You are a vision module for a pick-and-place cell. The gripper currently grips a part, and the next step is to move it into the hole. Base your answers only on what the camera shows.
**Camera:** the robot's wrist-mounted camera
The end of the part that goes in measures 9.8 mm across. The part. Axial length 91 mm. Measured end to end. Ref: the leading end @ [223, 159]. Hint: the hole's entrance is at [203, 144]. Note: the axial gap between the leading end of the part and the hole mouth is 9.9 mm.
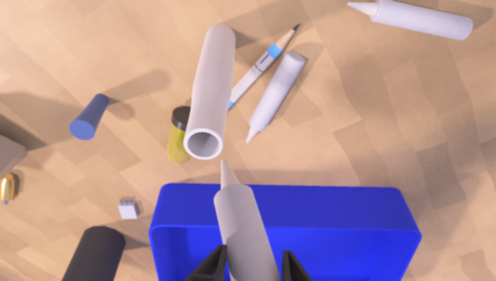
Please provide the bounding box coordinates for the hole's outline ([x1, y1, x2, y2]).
[187, 131, 219, 157]

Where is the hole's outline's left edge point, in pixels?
[187, 142]

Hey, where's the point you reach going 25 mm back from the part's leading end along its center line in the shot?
[235, 204]

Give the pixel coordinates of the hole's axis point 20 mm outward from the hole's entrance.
[198, 173]

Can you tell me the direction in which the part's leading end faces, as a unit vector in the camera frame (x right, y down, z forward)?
[-0.24, -0.67, 0.71]

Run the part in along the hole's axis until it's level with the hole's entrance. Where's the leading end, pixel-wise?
[224, 146]

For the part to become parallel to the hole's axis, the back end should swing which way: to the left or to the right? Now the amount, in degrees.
left, 15°

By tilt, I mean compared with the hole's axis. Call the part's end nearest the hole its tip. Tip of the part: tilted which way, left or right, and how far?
15° to the left

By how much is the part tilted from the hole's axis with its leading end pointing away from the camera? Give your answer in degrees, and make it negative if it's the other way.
-5

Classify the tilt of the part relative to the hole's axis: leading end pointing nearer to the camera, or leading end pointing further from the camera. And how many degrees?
nearer, 5°
